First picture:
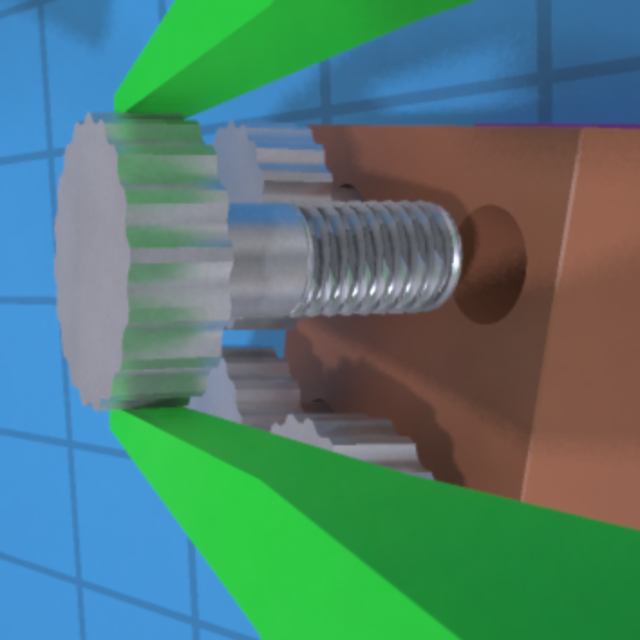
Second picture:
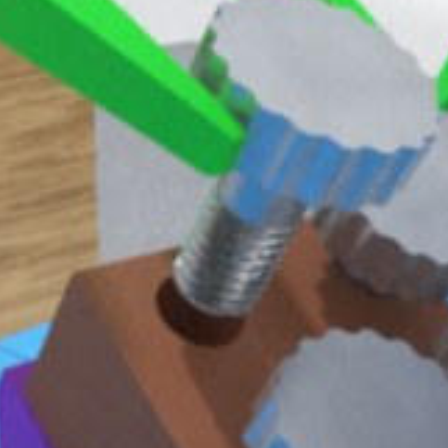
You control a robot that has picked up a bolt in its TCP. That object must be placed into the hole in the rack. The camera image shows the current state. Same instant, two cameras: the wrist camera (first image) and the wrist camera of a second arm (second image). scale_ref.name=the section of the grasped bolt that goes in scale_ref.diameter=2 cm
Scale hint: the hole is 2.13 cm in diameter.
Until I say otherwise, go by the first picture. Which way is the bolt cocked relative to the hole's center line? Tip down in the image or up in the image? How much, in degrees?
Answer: up, 2°

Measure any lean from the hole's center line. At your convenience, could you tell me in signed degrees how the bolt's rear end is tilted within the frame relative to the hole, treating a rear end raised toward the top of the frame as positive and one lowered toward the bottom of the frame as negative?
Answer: -2°
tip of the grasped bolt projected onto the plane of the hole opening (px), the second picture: (198,313)
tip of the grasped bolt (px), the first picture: (427,256)
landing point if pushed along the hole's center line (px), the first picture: (482,257)
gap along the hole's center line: 10.5 mm
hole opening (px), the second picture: (200,308)
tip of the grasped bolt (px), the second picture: (214,284)
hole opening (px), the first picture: (485,265)
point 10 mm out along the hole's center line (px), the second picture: (216,281)
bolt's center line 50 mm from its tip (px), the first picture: (157,262)
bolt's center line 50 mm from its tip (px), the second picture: (304,113)

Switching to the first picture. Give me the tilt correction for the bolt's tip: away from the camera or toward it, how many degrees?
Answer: Toward the camera, 3°

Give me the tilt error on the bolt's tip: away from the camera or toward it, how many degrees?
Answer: Away from the camera, 3°
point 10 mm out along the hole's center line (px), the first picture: (432,264)

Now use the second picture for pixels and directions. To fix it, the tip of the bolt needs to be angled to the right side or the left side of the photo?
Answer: It needs to be angled to the left side.

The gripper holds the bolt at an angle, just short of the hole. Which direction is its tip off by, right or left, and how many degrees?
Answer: Right, 2 degrees
